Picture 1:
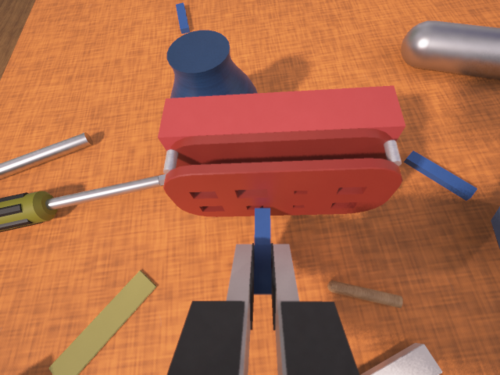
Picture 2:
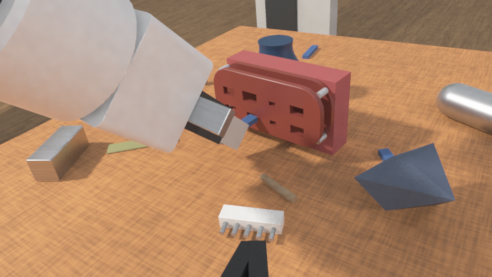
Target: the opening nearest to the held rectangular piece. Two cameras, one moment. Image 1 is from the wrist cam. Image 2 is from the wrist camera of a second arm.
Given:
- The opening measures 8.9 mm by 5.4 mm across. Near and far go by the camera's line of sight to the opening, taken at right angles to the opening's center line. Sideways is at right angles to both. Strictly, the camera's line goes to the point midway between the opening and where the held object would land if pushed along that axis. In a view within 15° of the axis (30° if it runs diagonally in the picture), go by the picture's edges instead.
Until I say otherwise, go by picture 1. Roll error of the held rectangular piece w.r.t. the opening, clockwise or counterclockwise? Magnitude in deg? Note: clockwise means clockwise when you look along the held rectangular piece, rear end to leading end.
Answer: Can't tell exactly from this view: somewhere between 14 degrees clockwise and 15 degrees counterclockwise. A closer look or another angle would help.
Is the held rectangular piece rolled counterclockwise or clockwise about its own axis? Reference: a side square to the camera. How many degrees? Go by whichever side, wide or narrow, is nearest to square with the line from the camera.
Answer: Hard to tell from this view: somewhere between 25 degrees clockwise and 6 degrees counterclockwise. A closer look or another angle would help.
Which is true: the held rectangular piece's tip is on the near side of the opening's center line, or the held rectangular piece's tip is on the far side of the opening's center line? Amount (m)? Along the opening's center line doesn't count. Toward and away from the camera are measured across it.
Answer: near side, 0.0003 m
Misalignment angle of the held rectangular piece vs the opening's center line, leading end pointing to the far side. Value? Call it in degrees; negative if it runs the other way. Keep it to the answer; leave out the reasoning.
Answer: 0
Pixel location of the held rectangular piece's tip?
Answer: (262, 209)
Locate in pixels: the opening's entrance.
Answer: (255, 207)
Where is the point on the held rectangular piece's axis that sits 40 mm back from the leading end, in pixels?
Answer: (262, 289)
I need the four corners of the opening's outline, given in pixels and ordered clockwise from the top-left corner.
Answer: (246, 206), (263, 205), (263, 209), (247, 209)
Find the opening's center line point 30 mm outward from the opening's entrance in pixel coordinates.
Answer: (254, 265)
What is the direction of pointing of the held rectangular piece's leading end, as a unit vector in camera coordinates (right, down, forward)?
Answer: [0.01, -0.90, 0.44]
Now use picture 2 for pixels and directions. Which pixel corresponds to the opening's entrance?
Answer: (251, 115)
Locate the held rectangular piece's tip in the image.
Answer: (253, 117)
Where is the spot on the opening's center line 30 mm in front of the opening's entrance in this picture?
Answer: (227, 131)
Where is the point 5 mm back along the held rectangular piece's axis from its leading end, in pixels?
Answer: (249, 120)
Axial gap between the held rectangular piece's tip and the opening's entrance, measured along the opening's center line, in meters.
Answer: 0.0013 m
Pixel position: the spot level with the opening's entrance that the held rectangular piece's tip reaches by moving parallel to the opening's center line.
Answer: (254, 117)
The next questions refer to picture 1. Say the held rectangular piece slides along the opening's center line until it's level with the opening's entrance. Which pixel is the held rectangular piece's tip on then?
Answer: (262, 207)
